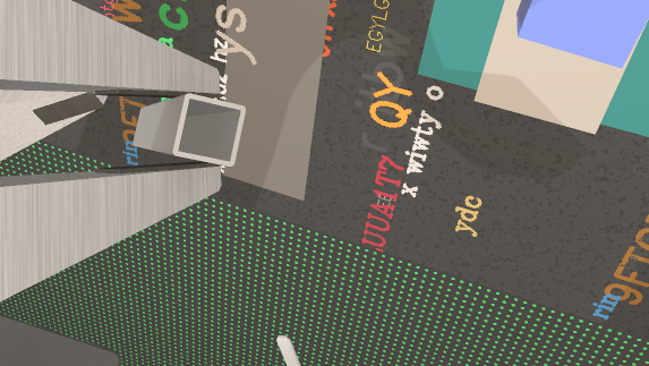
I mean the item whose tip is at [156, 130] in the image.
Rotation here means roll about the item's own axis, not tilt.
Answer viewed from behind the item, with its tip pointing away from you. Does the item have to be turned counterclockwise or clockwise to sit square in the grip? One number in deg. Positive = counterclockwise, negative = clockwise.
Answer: 13.0
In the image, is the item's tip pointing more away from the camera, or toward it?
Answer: away
